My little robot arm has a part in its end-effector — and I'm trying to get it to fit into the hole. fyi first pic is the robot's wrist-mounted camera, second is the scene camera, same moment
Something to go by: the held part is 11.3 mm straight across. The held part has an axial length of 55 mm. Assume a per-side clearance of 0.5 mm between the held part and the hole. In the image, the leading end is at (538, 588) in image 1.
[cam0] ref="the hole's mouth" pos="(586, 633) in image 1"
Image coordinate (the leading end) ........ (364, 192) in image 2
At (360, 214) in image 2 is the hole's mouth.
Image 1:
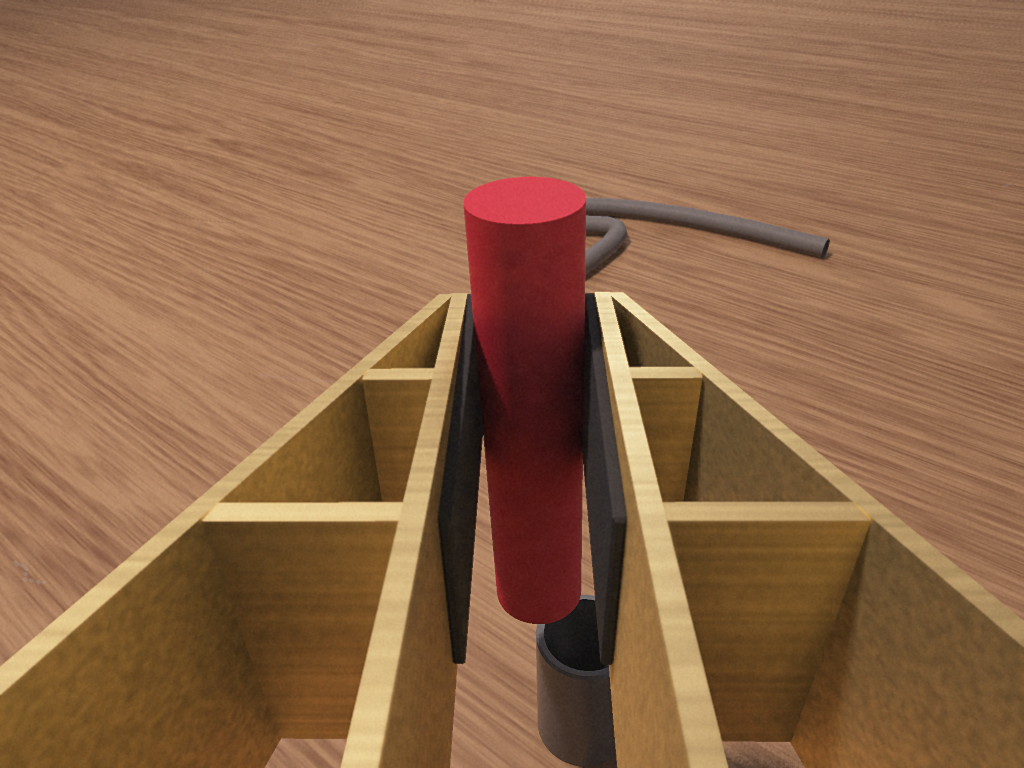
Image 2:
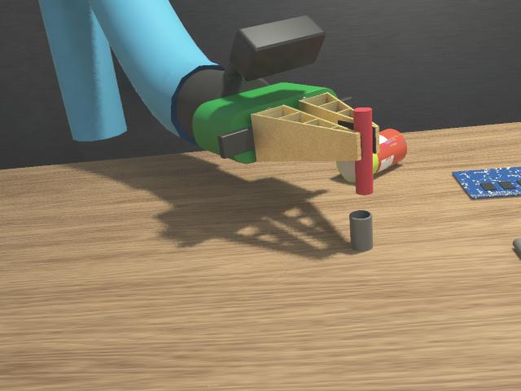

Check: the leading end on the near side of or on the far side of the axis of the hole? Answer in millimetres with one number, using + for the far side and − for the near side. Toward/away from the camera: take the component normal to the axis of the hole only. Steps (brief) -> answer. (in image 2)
Image 2: leading end at (364, 192), hole at (360, 214)
Image 1: leading end at (538, 588), hole at (586, 633)
Let g be the gap along the axis, d the offset away from image 2's camera, and s the offset to the right in image 2
s ≈ 3.0 mm
In image 2 it looks 14.8 mm out along the axis: 0.9 g + 0.43 d = 14.8
In image 1 it looks 5.2 mm out along the axis: 0.59 g - 0.62 d + 0.51 s = 5.2
Solving: g = 13.2 mm, d = 6.7 mm
Answer: +6.7
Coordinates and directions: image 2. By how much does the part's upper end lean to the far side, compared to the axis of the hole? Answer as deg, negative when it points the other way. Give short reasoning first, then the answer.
If it were straight, the part would be seen about 67° from end-on
It's seen about 68° from end-on
Its upper end leans 68 - 67 = 1° to the far side, so its leading end points to the near side
Answer: +1
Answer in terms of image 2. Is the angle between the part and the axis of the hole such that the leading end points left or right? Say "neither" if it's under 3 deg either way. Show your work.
Leading end at (364, 192)
50 mm back along its center line: (362, 117)
If it were straight, that would be at (361, 117)
The difference has a component of 0.8 px right
At about 1.65 px/mm, that's 0.8 / 1.65 = 0.5 mm
Its upper end leans asin(0.5 / 50) = 1° that way, so its leading end points left
Answer: neither
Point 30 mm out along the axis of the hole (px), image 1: (592, 482)
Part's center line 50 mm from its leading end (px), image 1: (526, 246)
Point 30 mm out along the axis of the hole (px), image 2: (358, 171)
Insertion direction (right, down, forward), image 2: [0.11, 0.92, 0.38]
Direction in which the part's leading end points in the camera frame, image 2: [0.10, 0.92, 0.37]
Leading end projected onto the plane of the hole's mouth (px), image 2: (365, 210)
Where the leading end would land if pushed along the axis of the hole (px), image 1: (539, 648)
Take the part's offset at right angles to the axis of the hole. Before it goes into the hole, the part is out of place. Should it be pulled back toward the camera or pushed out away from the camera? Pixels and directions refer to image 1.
Pushed out
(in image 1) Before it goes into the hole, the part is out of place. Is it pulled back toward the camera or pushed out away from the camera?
Pulled back
